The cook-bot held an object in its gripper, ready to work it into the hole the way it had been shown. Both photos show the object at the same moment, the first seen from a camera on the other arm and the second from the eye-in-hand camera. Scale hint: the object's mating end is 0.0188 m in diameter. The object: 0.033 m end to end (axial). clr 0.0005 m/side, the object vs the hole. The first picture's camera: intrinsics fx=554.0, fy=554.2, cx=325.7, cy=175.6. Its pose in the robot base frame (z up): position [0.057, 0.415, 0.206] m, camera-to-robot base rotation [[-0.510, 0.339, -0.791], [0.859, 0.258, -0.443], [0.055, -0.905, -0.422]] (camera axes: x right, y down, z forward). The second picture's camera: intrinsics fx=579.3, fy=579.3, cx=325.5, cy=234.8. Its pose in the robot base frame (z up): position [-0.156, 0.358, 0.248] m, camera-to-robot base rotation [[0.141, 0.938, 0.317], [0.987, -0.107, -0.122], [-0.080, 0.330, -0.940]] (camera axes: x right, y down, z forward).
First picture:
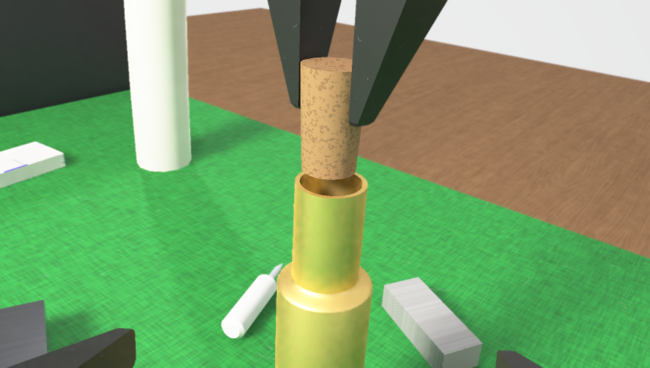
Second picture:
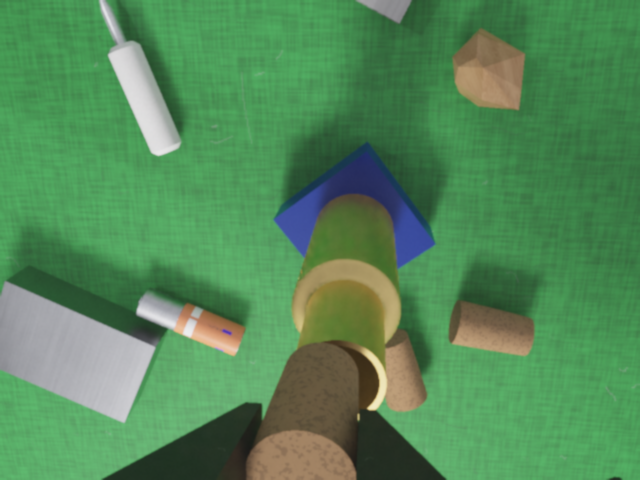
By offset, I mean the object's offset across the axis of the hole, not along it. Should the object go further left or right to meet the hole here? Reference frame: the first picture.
right

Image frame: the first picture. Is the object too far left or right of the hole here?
left
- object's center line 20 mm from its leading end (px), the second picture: x=310, y=430
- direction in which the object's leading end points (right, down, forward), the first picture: [-0.05, 0.92, 0.40]

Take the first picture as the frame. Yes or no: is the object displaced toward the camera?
No

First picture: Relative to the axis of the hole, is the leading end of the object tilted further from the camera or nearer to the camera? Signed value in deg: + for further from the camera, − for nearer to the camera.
-2

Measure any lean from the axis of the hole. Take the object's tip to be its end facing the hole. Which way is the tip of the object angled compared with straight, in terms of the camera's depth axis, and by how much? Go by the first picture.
Toward the camera, 2°
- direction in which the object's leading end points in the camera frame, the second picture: [0.10, -0.31, 0.94]
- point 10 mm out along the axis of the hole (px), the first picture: x=333, y=152
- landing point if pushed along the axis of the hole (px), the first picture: x=328, y=175
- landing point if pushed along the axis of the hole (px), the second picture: x=322, y=370
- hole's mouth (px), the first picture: x=331, y=181
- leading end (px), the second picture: x=321, y=375
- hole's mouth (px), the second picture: x=338, y=382
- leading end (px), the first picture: x=328, y=168
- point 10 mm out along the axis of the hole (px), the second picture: x=335, y=408
